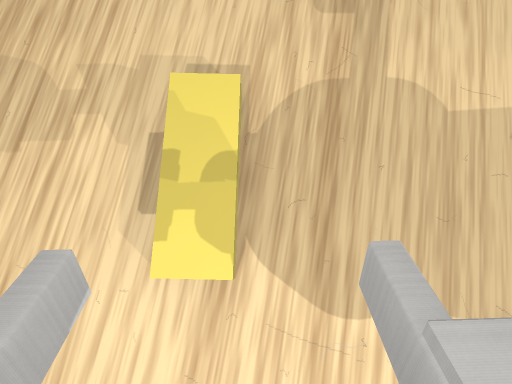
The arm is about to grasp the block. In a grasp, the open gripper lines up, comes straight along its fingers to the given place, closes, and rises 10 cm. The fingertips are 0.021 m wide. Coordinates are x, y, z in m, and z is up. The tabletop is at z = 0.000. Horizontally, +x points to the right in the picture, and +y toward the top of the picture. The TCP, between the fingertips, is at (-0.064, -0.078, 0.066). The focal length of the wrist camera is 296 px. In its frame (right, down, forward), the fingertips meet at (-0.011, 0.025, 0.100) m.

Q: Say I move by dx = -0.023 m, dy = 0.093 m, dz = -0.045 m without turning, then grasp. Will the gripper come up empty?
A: No.

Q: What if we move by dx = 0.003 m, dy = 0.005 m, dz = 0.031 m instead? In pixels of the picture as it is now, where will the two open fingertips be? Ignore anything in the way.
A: (28, 249) and (418, 238)

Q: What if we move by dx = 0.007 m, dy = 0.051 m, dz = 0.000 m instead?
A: (121, 129) and (368, 124)

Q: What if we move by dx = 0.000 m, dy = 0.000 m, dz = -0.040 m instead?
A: (132, 267) and (331, 261)

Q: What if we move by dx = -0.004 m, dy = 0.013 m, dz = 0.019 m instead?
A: (40, 225) and (368, 216)
